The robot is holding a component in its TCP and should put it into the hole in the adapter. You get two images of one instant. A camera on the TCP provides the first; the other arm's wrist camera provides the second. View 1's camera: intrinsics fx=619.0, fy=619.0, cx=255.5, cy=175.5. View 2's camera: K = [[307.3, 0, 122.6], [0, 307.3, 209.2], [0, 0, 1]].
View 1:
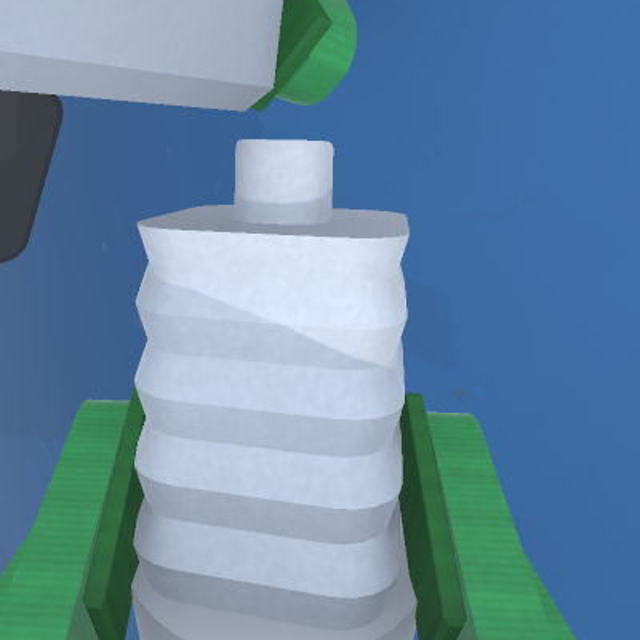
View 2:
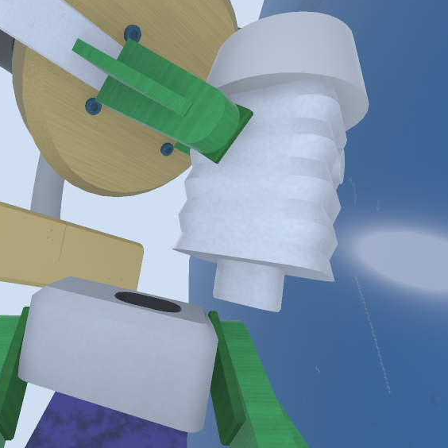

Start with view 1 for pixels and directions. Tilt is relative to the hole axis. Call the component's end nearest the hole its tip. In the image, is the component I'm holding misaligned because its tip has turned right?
No
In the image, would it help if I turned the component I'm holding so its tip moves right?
Yes
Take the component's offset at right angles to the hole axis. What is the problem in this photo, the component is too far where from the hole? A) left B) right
B
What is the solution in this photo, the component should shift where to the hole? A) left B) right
A
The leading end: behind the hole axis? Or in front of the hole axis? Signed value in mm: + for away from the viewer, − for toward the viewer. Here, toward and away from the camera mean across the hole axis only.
+8.8
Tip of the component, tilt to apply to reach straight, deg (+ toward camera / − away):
5.4°
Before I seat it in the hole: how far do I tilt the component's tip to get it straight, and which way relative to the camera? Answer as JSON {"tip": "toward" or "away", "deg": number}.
{"tip": "toward", "deg": 5.4}
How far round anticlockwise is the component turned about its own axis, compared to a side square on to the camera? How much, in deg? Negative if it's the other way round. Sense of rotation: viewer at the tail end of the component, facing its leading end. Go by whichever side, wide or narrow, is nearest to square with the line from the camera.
+9.8
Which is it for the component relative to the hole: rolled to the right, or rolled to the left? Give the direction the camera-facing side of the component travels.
right
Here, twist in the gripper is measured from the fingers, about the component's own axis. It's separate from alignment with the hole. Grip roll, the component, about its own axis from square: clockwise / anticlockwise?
anticlockwise
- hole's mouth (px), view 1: (104, 96)
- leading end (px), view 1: (286, 141)
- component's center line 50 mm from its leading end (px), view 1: (275, 624)
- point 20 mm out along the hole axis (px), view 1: (86, 325)
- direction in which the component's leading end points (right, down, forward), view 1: [0.02, -1.00, -0.03]
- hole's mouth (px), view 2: (147, 301)
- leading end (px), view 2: (245, 304)
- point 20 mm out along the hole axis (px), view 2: (166, 198)
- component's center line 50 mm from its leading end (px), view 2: (275, 76)
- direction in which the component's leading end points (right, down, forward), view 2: [-0.20, 0.96, -0.17]
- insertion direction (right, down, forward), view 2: [-0.19, 0.98, -0.05]
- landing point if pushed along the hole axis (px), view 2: (242, 317)
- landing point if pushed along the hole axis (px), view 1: (289, 114)
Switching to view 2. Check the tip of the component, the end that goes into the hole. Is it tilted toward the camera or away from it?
Toward the camera
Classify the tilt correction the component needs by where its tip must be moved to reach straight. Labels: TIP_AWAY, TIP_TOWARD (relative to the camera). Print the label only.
TIP_AWAY
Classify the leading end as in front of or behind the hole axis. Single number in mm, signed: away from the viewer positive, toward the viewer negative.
+6.4
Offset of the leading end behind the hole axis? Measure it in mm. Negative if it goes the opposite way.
+6.4
